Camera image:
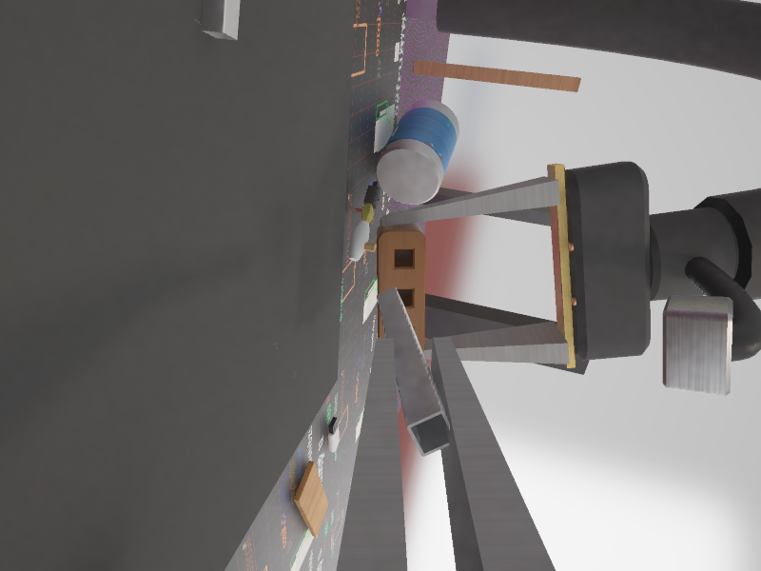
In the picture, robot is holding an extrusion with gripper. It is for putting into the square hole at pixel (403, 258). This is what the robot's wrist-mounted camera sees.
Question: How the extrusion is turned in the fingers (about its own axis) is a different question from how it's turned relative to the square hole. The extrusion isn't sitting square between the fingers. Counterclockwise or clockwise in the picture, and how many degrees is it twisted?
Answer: Counterclockwise, 24°

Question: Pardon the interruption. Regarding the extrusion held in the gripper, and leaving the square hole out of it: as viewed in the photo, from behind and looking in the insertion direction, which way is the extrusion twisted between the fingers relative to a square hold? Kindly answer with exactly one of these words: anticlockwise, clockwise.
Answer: anticlockwise

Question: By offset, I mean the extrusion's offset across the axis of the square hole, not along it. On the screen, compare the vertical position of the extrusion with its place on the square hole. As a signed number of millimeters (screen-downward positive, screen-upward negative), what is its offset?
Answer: +4.3 mm

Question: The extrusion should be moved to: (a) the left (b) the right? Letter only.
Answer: b

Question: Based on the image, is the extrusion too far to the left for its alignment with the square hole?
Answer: Yes

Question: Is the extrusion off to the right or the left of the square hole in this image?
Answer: The left

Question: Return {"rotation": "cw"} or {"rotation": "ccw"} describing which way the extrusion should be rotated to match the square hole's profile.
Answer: {"rotation": "cw"}

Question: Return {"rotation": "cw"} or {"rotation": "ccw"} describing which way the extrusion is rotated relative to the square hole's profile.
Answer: {"rotation": "ccw"}

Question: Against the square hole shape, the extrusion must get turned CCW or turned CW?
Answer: CW

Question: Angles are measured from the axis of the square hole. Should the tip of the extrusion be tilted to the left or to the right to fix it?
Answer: The tip should be tilted to the right.

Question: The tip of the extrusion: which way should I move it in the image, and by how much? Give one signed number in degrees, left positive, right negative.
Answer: -4°

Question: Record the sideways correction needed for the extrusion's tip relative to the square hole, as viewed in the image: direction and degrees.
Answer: Right, 4°
